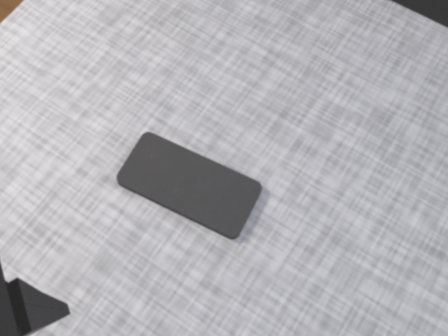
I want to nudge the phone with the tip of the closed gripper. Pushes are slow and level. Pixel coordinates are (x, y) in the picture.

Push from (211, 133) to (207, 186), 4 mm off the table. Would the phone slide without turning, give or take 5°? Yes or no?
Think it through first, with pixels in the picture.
In the picture, it goes mostly down.
The center of mass is at (188, 183).
The push's line passes right of the center of mass.
Pushing down, right of the center of mass, turns it clockwise.
Answer: No
